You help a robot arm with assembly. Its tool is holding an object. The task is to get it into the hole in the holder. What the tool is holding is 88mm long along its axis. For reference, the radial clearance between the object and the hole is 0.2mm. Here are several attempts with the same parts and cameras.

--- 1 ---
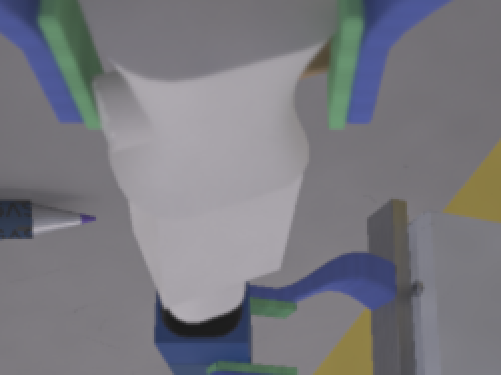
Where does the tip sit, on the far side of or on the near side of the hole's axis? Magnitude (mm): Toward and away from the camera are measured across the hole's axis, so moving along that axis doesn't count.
far side, 1.5 mm
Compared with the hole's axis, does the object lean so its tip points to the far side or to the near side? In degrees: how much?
near side, 5°
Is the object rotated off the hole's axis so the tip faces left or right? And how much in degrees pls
left, 8°
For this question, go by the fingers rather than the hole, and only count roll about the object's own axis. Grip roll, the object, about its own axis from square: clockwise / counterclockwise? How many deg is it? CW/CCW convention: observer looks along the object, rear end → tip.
counterclockwise, 23°
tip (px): (205, 295)
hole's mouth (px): (201, 310)
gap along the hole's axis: 5.7 mm

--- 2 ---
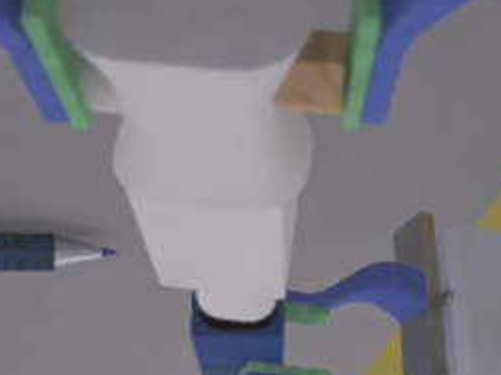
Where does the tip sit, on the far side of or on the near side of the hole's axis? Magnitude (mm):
near side, 0.1 mm
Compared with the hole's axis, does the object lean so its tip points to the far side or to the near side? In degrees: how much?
near side, 2°
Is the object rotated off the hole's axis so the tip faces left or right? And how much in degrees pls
right, 1°
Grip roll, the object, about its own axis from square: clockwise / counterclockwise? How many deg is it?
clockwise, 8°
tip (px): (237, 297)
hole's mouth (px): (238, 304)
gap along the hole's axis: 4.9 mm

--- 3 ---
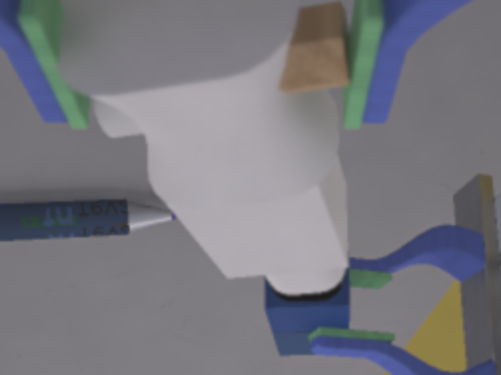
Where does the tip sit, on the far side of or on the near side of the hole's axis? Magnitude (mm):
near side, 4.9 mm
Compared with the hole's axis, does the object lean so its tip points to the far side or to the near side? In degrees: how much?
near side, 2°
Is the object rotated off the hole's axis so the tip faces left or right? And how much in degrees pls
right, 8°
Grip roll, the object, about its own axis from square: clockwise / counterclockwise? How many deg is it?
0°
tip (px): (306, 269)
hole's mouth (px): (306, 277)
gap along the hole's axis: 18.2 mm

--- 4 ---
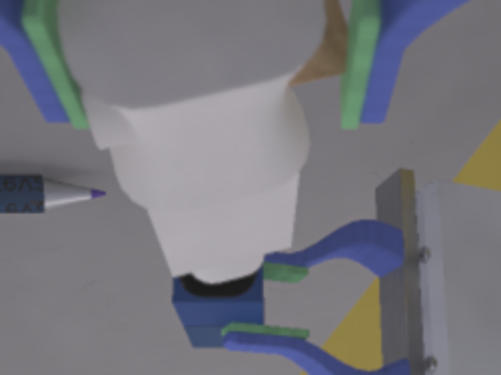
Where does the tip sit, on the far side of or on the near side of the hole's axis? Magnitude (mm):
far side, 0.3 mm
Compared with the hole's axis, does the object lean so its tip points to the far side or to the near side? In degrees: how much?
far side, 1°
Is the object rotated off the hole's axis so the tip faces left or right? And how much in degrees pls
left, 1°
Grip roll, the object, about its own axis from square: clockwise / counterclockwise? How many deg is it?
counterclockwise, 15°
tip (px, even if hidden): (226, 256)
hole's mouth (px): (217, 271)
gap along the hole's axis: 8.8 mm

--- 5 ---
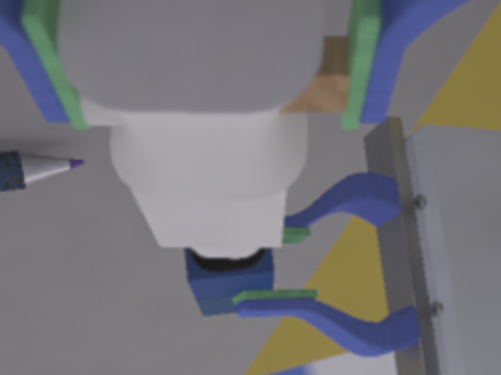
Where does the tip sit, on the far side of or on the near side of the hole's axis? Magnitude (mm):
near side, 0.2 mm
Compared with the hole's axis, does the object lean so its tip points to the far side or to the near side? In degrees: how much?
0°
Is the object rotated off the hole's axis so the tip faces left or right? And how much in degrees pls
0°
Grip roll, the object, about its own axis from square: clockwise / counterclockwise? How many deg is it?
0°
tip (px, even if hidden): (226, 233)
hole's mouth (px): (227, 245)
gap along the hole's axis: 10.8 mm

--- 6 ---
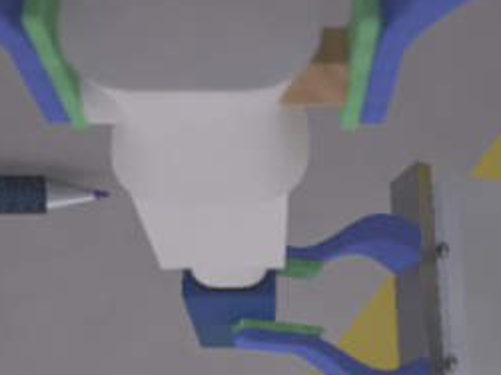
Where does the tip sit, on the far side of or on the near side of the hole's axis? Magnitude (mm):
0.0 mm
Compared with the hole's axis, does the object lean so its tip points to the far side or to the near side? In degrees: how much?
0°
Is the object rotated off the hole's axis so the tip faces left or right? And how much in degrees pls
0°
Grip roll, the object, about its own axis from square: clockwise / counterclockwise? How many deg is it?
0°
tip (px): (229, 263)
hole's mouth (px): (229, 263)
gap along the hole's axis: 0.2 mm

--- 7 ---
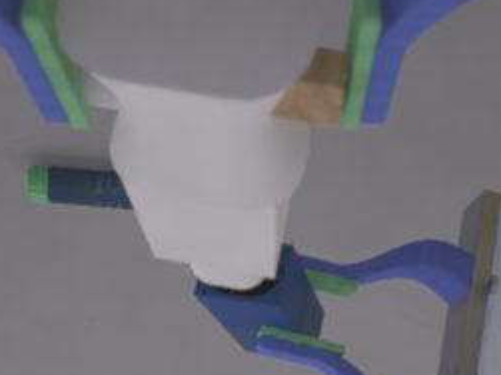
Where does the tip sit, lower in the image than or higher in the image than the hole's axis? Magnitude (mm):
lower, 1.1 mm
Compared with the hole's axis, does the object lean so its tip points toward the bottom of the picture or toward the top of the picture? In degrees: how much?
up, 3°
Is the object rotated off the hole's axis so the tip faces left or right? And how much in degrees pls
left, 13°
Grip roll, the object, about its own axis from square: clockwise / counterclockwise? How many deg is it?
clockwise, 11°
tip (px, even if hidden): (229, 263)
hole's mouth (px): (242, 269)
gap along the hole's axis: 6.8 mm

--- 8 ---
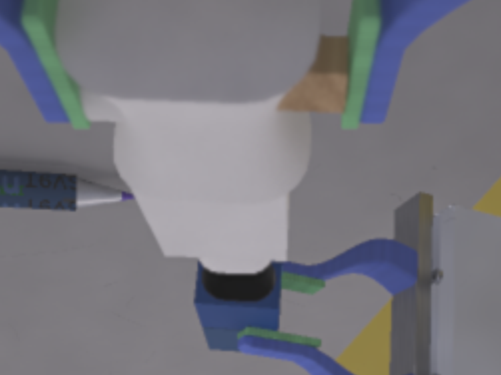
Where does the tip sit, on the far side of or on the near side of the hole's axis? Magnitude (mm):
far side, 0.2 mm
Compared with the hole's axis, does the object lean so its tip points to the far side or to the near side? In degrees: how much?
far side, 3°
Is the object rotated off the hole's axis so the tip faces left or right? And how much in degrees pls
right, 1°
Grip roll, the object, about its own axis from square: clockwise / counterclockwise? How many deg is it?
clockwise, 3°
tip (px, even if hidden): (235, 249)
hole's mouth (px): (238, 277)
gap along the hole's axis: 19.1 mm
